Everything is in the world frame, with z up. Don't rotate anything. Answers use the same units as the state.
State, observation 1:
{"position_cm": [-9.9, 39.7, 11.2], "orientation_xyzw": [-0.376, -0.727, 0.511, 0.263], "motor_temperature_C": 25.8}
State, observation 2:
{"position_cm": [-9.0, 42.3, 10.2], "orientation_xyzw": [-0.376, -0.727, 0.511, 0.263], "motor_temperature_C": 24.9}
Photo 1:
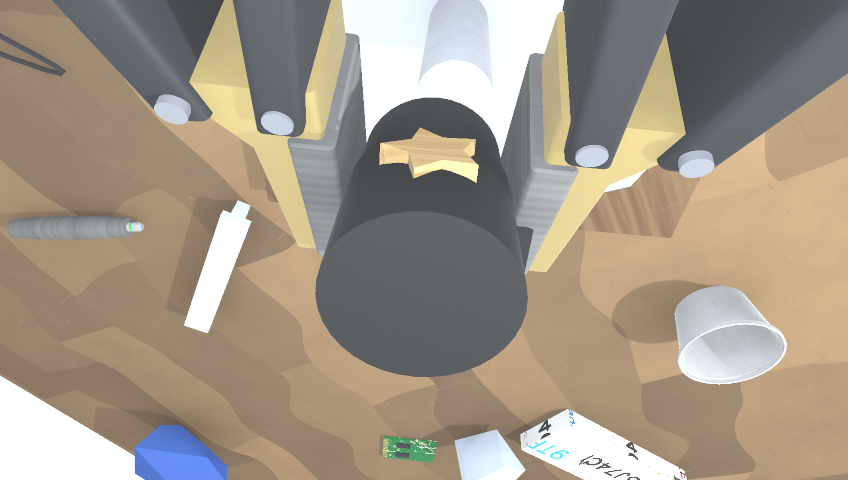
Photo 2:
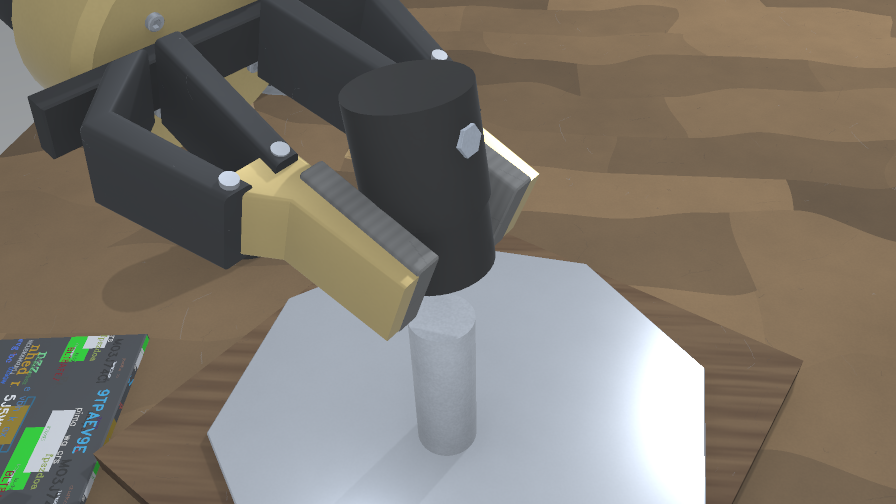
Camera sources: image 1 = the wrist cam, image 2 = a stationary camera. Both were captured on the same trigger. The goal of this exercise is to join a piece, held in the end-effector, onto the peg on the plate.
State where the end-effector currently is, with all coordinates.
[-9.0, 42.3, 10.2]
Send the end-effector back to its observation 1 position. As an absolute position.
[-9.9, 39.7, 11.2]
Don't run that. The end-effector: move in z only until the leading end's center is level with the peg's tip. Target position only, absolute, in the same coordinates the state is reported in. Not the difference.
[-9.0, 42.3, 7.5]
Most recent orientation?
[-0.376, -0.727, 0.511, 0.263]
